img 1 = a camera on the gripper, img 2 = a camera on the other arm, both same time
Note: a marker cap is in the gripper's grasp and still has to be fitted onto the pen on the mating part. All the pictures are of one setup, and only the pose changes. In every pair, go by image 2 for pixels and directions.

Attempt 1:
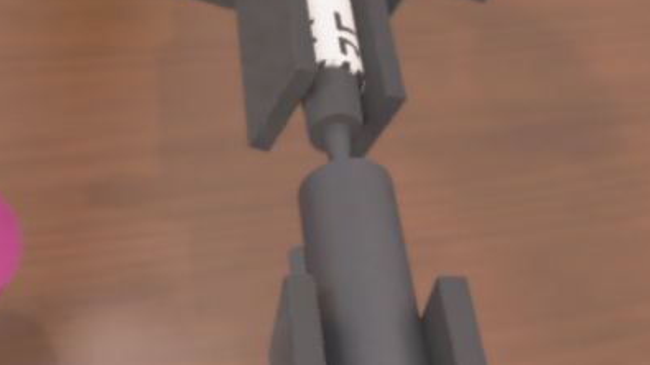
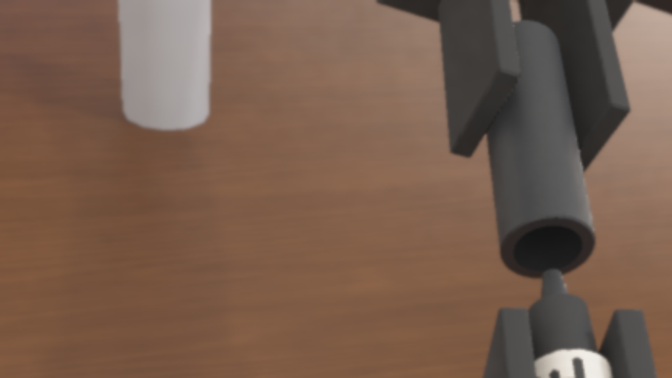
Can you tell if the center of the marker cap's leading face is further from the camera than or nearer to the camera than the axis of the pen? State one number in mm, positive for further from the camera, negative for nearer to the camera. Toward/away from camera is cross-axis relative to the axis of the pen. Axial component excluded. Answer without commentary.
0
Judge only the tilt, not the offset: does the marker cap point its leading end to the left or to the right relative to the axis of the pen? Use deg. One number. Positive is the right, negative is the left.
0
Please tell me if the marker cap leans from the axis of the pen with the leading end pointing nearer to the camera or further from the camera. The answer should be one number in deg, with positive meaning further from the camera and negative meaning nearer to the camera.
0
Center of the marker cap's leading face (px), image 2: (547, 249)
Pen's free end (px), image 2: (551, 275)
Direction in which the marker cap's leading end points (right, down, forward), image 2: [-0.01, 0.83, -0.56]

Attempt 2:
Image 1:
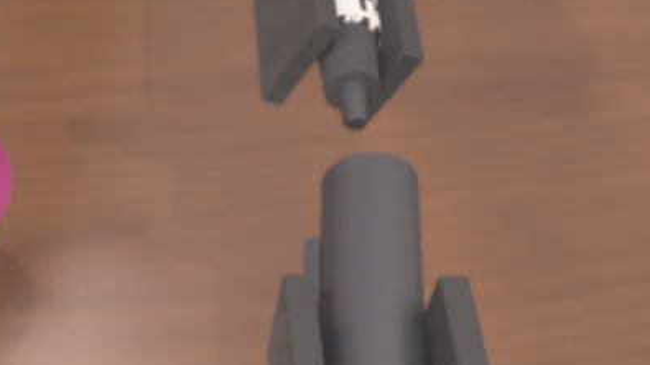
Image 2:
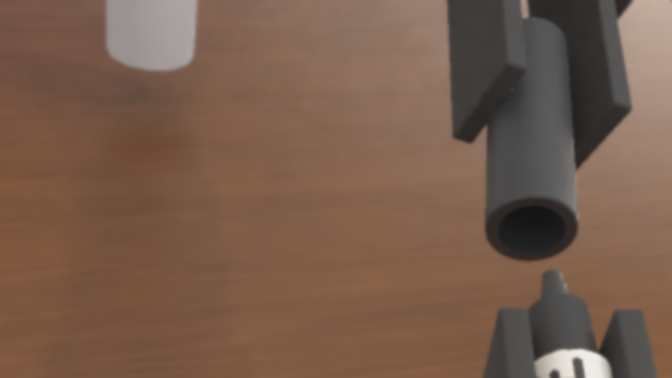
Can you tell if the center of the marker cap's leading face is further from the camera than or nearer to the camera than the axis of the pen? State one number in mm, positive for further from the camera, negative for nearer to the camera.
1
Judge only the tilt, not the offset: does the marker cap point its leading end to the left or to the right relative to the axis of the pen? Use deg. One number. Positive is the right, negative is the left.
-5
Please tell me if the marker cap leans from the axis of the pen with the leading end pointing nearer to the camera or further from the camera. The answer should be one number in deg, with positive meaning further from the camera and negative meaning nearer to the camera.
-3
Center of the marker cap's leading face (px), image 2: (531, 230)
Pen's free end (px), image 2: (551, 275)
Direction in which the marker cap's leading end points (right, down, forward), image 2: [-0.10, 0.80, -0.59]

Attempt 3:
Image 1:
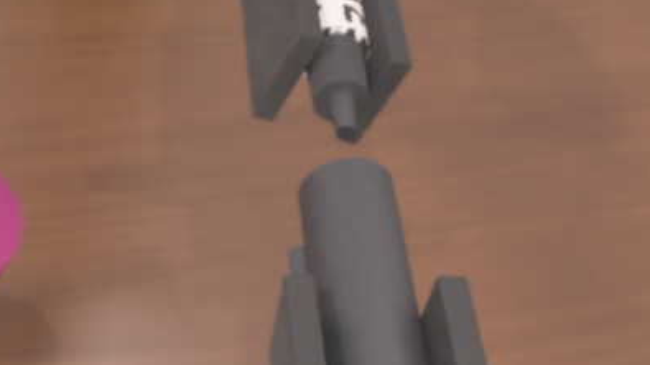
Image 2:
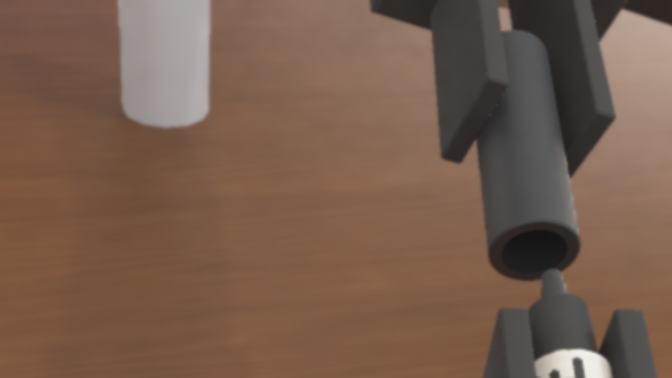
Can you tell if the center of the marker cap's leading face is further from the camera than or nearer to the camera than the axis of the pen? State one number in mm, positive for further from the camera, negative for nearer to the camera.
3
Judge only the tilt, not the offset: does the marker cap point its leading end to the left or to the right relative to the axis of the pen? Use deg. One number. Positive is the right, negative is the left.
0
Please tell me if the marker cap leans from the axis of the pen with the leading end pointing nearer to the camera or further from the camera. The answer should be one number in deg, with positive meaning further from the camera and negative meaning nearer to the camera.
0
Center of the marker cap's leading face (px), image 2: (534, 252)
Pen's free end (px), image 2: (551, 275)
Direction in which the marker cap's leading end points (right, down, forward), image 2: [-0.01, 0.83, -0.56]

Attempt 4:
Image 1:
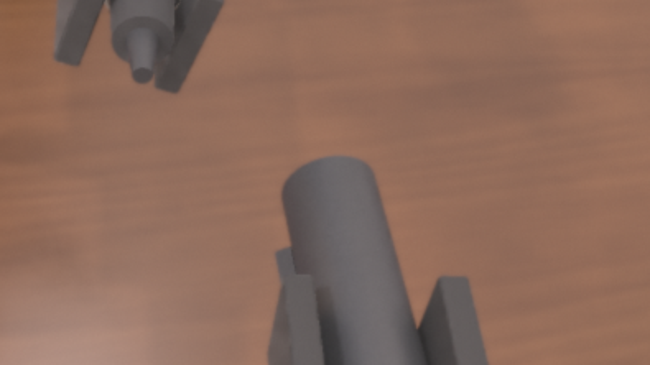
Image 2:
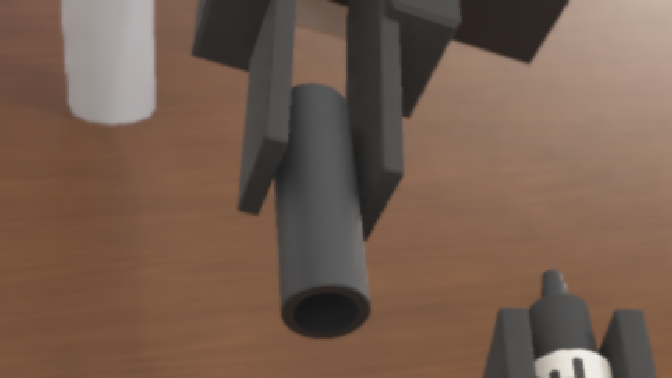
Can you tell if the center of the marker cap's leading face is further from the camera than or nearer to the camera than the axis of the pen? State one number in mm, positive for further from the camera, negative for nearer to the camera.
6
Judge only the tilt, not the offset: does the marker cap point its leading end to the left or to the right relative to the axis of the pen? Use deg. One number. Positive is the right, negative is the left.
4
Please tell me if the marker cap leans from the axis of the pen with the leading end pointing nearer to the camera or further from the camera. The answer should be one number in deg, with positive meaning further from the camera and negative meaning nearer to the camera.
1
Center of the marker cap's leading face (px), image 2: (325, 313)
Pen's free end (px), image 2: (551, 275)
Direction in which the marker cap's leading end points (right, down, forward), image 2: [0.07, 0.84, -0.55]

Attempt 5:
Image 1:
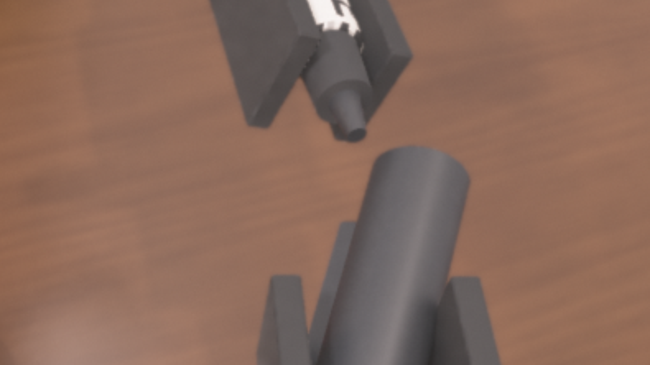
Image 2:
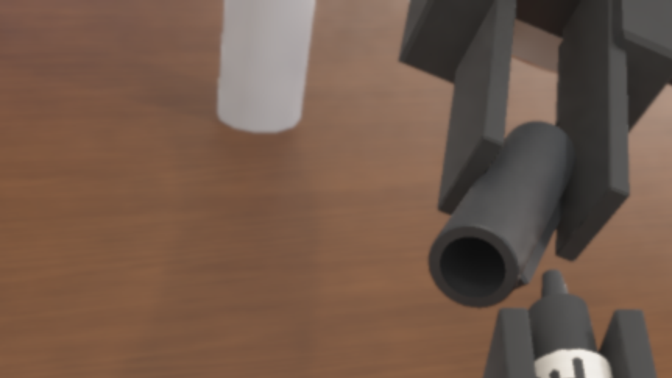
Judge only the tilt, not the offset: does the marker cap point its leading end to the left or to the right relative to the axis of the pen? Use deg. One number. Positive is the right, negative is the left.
-16
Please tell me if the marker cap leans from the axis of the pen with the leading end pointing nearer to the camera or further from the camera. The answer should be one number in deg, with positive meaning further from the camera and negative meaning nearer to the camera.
-24
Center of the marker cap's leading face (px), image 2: (472, 267)
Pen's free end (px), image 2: (551, 275)
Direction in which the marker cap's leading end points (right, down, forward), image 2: [-0.37, 0.54, -0.75]

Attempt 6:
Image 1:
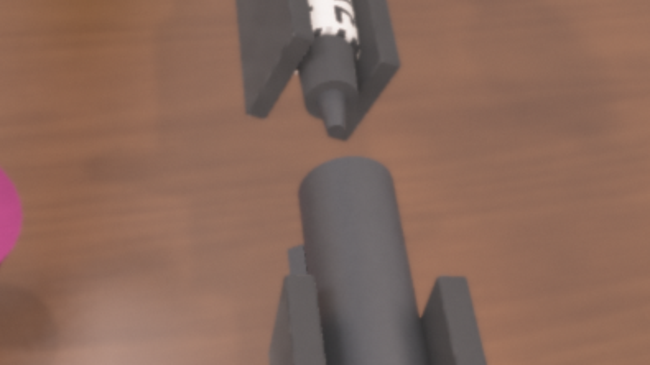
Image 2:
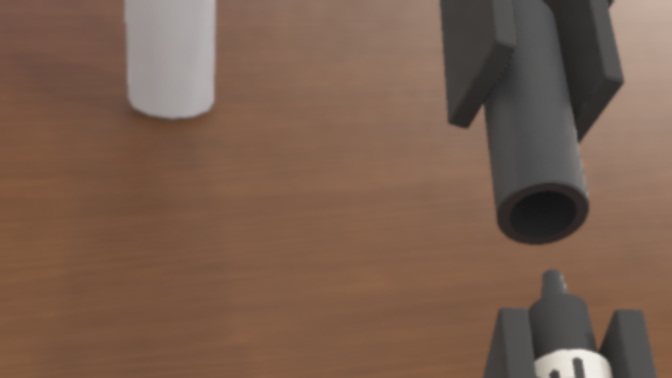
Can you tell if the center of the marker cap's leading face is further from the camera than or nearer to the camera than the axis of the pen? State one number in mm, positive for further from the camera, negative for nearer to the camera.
0
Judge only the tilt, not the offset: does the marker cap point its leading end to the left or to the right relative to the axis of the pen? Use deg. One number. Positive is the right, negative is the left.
0
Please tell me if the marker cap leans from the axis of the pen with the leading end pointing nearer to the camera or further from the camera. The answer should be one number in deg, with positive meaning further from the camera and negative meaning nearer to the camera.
0
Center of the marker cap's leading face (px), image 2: (542, 215)
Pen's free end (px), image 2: (551, 275)
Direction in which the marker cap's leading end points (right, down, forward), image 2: [-0.01, 0.83, -0.56]
